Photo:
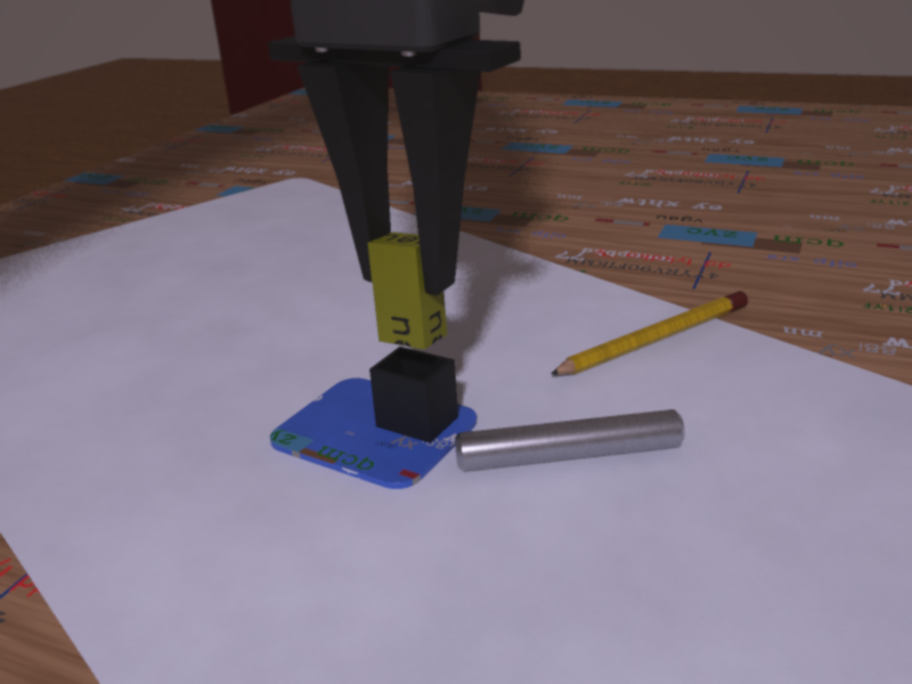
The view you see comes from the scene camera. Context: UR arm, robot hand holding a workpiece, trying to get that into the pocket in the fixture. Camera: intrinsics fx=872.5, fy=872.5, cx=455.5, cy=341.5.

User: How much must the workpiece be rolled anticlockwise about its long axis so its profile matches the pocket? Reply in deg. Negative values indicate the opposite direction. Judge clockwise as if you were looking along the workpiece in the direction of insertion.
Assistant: 0.0

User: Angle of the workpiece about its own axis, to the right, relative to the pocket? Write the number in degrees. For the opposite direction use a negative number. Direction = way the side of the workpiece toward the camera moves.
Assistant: 0.0

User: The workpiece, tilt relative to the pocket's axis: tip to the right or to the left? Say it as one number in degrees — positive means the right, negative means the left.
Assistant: 0.4

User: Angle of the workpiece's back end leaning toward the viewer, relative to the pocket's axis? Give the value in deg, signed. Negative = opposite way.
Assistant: -5.5

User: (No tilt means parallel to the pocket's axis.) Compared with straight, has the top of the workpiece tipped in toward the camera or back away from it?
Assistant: It has tipped 5.5 degrees back away from the camera.
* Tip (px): [413, 338]
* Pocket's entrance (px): [412, 364]
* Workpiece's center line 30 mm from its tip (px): [406, 262]
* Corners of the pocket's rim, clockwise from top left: [375, 367], [400, 348], [448, 360], [424, 380]
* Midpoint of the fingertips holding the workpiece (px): [408, 284]
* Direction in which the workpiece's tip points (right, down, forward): [0.07, 0.92, 0.37]
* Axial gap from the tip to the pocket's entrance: 11 mm
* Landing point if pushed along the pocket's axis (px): [415, 363]
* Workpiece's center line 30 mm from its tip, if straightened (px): [406, 265]
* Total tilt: 5.5 degrees
